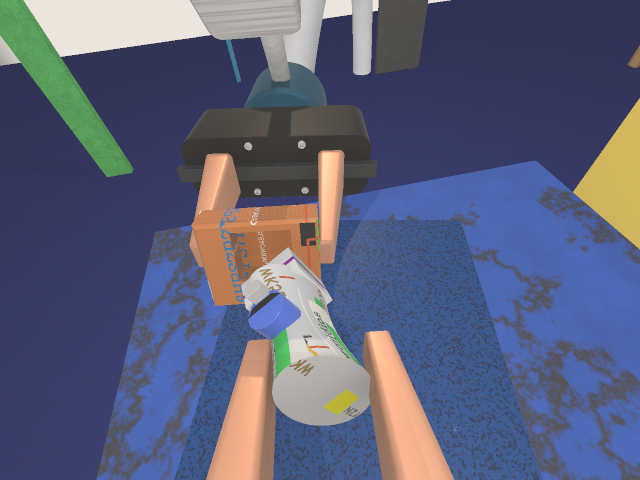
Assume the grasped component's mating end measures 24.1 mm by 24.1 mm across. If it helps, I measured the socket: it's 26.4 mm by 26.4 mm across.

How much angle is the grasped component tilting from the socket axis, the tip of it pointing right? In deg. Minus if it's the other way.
-16.7

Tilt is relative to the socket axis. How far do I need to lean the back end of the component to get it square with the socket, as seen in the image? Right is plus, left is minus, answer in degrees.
-16.7°

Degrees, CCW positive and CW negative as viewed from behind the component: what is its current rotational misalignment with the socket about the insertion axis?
32.0°

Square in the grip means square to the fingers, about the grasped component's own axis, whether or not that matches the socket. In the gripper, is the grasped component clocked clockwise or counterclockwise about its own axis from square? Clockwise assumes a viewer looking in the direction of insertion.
counterclockwise

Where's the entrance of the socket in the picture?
[263, 256]

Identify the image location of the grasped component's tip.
[282, 281]

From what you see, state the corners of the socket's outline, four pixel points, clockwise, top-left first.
[228, 233], [290, 229], [295, 278], [239, 281]

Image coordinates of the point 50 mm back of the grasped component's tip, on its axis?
[324, 385]

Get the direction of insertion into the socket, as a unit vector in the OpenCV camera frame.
[-0.06, -0.51, 0.86]

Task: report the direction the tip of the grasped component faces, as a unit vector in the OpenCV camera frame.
[-0.35, -0.48, 0.80]

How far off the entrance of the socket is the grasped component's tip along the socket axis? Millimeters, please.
14.7 mm

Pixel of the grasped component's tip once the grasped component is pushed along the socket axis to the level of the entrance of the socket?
[284, 261]

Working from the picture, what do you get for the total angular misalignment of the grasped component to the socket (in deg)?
16.9°
